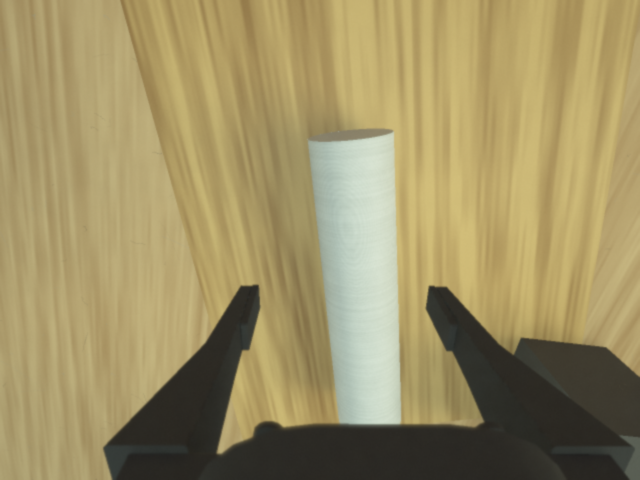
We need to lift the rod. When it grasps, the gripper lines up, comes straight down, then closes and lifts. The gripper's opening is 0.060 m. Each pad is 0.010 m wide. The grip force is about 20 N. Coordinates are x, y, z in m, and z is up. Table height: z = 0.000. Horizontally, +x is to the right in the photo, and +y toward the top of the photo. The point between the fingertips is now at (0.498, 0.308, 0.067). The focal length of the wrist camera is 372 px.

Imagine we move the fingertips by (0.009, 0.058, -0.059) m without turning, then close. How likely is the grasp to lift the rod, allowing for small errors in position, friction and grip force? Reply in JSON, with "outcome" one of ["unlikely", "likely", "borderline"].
{"outcome": "unlikely"}

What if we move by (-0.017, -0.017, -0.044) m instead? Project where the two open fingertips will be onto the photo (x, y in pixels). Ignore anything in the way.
(240, 279) and (363, 280)
